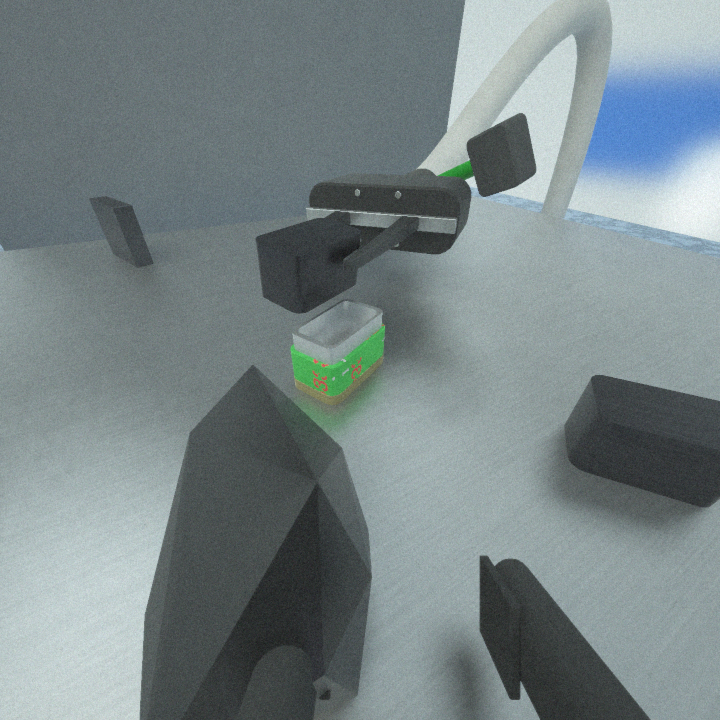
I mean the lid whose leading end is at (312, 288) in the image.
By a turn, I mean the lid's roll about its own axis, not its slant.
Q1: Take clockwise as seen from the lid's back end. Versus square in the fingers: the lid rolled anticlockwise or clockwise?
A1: Clockwise
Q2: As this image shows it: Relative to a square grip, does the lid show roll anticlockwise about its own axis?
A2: No
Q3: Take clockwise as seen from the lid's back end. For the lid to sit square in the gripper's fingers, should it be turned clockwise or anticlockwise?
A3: Anticlockwise
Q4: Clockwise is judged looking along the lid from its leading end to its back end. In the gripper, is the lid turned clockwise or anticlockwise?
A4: Anticlockwise
